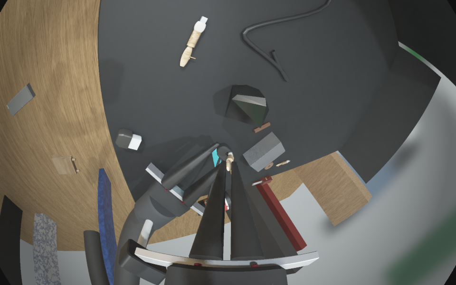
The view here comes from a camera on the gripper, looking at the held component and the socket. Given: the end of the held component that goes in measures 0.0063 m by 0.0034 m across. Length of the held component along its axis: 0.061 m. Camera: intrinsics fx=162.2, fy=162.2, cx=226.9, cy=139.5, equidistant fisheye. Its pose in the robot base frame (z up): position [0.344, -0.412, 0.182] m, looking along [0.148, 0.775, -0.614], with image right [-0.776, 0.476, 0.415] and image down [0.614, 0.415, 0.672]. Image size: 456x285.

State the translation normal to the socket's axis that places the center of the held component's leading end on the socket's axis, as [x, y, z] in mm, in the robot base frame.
[4.4, -1.3, -0.9]

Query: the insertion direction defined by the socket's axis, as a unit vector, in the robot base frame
[0.00, 0.57, -0.82]

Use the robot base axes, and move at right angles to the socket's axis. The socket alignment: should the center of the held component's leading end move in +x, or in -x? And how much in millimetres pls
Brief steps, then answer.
Move right ≈ -4.7 mm, along [-0.88, 0.38, 0.27]
Move away from the camera ≈ 0.7 mm, along [0.47, 0.73, 0.50]
x: -4.7 × -0.88 + 0.7 × 0.47 = 4.5 mm
=> +x, 4.5 mm

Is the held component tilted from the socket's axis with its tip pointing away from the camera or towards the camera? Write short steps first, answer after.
Tip at [231, 154]
50 mm back along its center line: [228, 165]
If it were straight, that would be at [235, 173]
The difference has a component of 8.1 px towards the camera
At about 0.81 px/mm, that's 8.1 / 0.81 = 10.0 mm
Its tail end leans asin(10.0 / 50) = 12° that way, so its tip points away from the camera
=> away

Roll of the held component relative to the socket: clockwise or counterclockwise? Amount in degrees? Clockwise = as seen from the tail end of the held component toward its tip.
Hard to tell from this view: somewhere between 37° clockwise and 19° counterclockwise. A closer look or another angle would help.

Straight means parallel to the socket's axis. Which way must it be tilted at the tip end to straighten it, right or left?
left

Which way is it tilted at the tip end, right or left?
right

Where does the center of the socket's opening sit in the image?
[228, 154]

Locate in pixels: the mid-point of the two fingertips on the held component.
[228, 163]

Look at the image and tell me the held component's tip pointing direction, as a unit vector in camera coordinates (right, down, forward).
[0.08, -0.15, 0.99]

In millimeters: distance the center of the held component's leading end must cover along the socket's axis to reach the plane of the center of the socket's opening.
Unclear at this size: probably 0 to 19 mm. A closer look would settle it.

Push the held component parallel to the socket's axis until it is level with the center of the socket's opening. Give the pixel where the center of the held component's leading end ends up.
[231, 153]

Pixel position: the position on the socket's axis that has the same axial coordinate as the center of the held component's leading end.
[228, 155]
